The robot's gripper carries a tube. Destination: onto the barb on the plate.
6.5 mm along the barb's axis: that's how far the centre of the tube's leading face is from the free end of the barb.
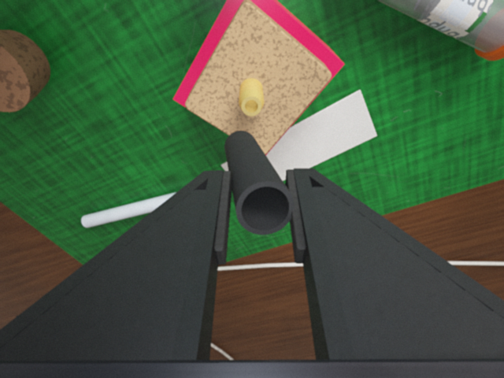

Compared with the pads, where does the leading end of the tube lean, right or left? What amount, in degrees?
left, 8°

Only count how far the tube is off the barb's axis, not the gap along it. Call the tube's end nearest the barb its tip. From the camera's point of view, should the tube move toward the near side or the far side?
Toward the near side.

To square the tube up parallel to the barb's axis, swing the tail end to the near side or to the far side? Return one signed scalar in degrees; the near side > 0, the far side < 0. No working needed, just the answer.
-16

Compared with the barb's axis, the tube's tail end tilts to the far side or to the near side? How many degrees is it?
near side, 16°

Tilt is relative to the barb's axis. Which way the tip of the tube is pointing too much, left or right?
It points too much to the left.

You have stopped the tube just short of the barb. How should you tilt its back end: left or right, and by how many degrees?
Left, 7°
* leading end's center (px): (240, 146)
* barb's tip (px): (251, 106)
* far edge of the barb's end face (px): (251, 116)
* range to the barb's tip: 11.2 cm
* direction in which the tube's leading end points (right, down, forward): [-0.12, -0.40, 0.91]
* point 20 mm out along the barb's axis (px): (251, 131)
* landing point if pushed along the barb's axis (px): (241, 138)
